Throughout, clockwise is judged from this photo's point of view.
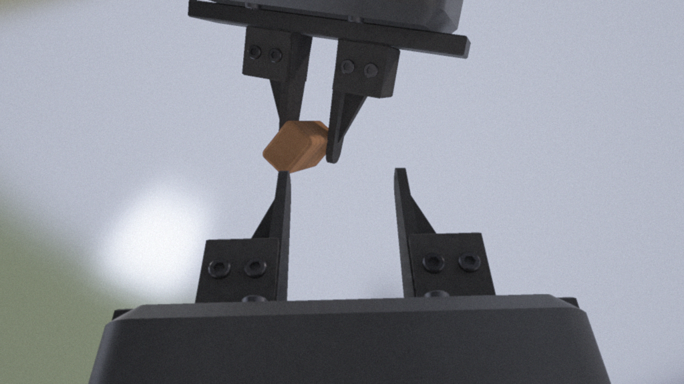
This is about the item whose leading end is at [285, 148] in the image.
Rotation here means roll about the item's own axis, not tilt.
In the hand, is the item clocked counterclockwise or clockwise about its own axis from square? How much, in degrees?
clockwise, 31 degrees

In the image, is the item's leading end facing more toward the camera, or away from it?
toward

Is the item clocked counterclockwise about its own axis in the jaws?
no
